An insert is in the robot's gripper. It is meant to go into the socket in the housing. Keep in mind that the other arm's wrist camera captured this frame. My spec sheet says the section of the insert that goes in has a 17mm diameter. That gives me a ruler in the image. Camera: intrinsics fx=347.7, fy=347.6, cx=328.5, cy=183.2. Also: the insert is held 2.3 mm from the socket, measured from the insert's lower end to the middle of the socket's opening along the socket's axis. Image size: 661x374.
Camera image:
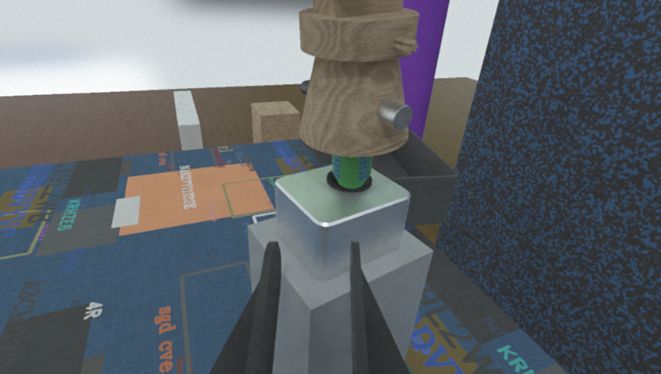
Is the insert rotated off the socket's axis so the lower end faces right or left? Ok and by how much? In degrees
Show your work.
Lower end at (351, 181)
50 mm back along its center line: (356, 67)
If it were straight, that would be at (363, 65)
The difference has a component of 6.7 px left
At about 2.69 px/mm, that's 6.7 / 2.69 = 2.5 mm
Its upper end leans asin(2.5 / 50) = 3° that way, so its lower end points right
Final answer: right, 3 degrees
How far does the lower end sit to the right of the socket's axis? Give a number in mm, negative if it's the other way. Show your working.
Lower end at (351, 181), socket at (349, 177)
Gap along the axis ≈ 2.3 mm
Pushed straight in, it lands at (350, 185)
Its miss has a component of 2.2 px right
Scale that way ≈ 2.18 px/mm
Offset = 2.2 / 2.18 = 1.0 mm
Final answer: 1.0
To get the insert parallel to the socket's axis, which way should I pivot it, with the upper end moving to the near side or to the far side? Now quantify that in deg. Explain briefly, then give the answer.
If it were straight, the insert would be seen about 62° from end-on
It's seen about 57° from end-on
Its upper end leans 62 - 57 = 5° to the near side, so its lower end points to the far side
Final answer: far side, 5 degrees
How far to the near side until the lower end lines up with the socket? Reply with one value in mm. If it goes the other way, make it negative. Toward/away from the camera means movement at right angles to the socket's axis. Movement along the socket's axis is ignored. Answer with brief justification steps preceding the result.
Lower end at (351, 181), socket at (349, 177)
Gap along the axis ≈ 2.3 mm
Pushed straight in, it lands at (350, 185)
Its miss has a component of 8.1 px to the near side
Scale that way ≈ 1.04 px/mm
Offset = 8.1 / 1.04 = 7.8 mm
Final answer: -7.8
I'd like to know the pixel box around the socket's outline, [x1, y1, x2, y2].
[331, 169, 367, 186]
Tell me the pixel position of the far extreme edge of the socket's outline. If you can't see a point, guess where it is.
(350, 169)
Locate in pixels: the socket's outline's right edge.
(367, 179)
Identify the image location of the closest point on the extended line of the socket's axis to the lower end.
(349, 173)
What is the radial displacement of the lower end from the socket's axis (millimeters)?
7.9 mm
